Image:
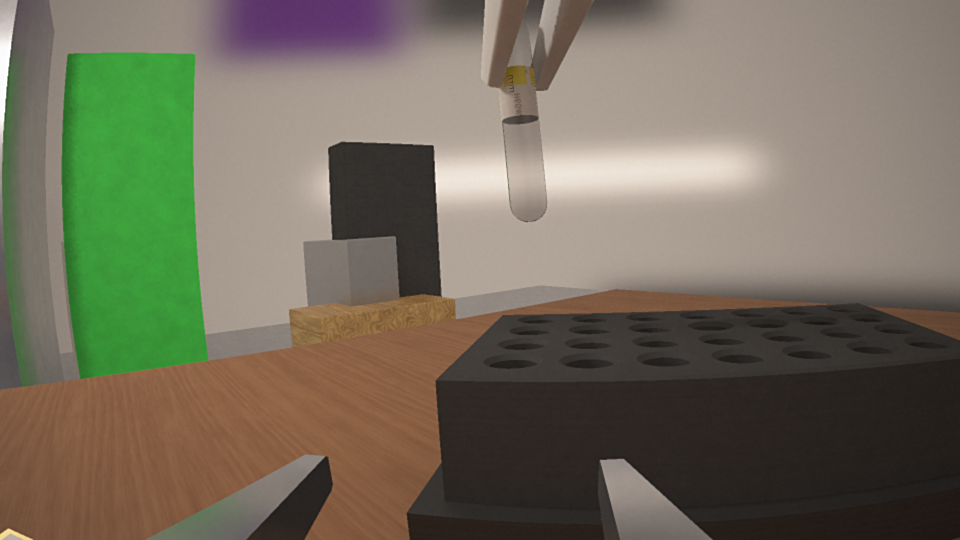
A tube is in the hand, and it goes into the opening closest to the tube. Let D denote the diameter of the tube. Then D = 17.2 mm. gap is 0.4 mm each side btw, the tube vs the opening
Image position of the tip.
[530, 221]
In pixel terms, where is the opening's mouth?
[532, 330]
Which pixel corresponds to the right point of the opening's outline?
[551, 329]
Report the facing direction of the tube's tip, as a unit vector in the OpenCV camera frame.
[0.09, 1.00, 0.02]
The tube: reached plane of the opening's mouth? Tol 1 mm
No
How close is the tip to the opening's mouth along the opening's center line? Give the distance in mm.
50 mm
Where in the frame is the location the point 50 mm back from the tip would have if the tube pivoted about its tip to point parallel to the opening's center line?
[524, 112]
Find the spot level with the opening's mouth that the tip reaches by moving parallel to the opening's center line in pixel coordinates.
[534, 331]
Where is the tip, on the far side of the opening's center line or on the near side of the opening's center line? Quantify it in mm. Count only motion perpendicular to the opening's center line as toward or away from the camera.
Can't tell exactly from this view: probably between 6 mm to the near side and 4 mm to the far side. A closer look or another angle would help.
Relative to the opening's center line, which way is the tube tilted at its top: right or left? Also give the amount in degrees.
Left, 2°
